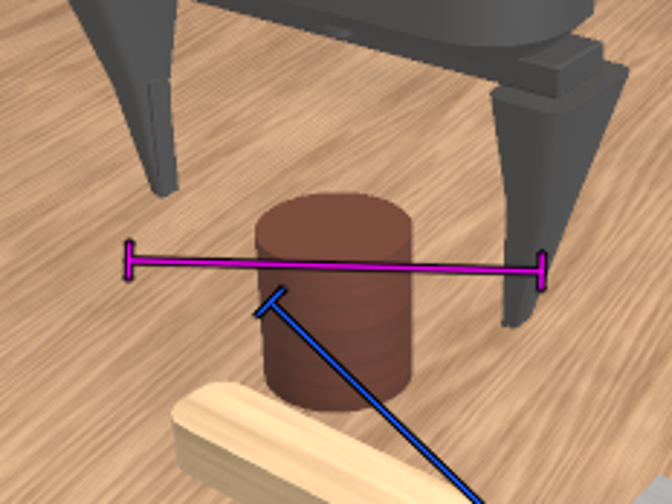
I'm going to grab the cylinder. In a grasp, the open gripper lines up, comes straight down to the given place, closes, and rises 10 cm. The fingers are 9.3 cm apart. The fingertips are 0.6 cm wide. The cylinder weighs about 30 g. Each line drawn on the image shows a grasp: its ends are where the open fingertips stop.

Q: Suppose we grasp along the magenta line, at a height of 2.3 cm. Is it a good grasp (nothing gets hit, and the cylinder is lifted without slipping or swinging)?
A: Yes.
